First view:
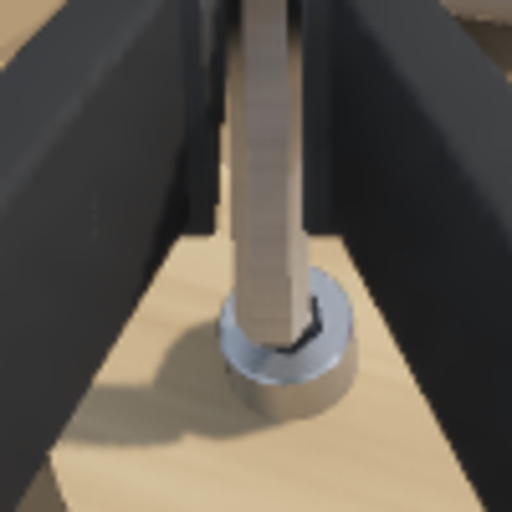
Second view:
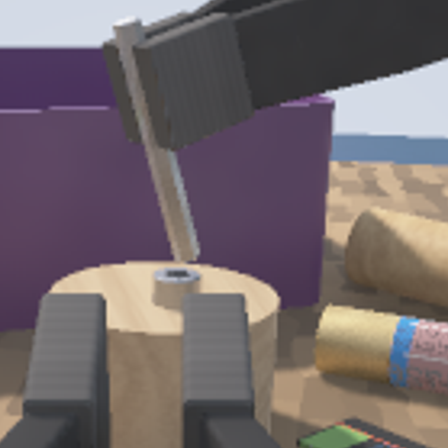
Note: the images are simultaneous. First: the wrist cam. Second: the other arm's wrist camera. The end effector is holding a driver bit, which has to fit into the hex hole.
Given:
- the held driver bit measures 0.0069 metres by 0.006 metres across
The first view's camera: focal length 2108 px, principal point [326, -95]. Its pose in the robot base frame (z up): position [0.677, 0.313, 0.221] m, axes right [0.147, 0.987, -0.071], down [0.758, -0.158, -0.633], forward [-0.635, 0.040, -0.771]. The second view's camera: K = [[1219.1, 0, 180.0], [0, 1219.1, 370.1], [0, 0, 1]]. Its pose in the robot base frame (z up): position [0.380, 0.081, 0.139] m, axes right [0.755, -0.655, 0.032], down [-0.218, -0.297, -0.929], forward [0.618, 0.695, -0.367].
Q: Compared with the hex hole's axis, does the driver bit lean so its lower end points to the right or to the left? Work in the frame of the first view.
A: Left
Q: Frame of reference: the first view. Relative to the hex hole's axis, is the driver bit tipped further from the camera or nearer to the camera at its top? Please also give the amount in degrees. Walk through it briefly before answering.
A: Lower end at [272, 324]
30 mm back along its center line: [267, 66]
If it were straight, that would be at [238, 144]
The difference has a component of 79.7 px further from the camera
At about 10.2 px/mm, that's 79.7 / 10.2 = 7.8 mm
Its top leans asin(7.8 / 30) = 15° that way, so its lower end points nearer to the camera
=> Further, 15°
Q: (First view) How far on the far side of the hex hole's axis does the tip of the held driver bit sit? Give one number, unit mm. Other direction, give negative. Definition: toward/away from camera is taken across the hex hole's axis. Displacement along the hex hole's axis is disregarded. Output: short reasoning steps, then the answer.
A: The first view: lower end at [272, 324], hex hole at [285, 320]
The second view: lower end at [187, 258], hex hole at [177, 274]
Let g be the gap along the axis, d the offset away from the first view's camera, and s the offset to the right in the first view
s ≈ -1.2 mm
In the first view it looks -0.2 mm out along the axis: 0.48 g + 0.88 d + 0.01 s = -0.2
In the second view it looks 4.2 mm out along the axis: 0.96 g - 0.2 d + 0.21 s = 4.2
Solving: g = 4.1 mm, d = -2.5 mm
=> -2.5
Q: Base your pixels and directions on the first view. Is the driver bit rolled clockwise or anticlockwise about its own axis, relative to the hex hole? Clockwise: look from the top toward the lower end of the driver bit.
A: Anticlockwise
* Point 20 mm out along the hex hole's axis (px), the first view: [265, 208]
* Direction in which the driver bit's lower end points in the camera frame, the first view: [0.00, 0.82, 0.57]
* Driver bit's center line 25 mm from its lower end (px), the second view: [164, 167]
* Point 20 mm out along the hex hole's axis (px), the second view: [179, 198]
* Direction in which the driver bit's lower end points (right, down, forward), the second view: [0.24, 0.87, 0.44]
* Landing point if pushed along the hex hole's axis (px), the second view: [187, 273]
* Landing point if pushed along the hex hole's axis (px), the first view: [276, 346]
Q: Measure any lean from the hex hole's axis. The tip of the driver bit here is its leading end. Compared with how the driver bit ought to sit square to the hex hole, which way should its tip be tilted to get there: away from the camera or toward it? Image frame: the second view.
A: Toward it
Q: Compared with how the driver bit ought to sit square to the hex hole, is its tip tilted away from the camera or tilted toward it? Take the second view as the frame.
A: Away from the camera
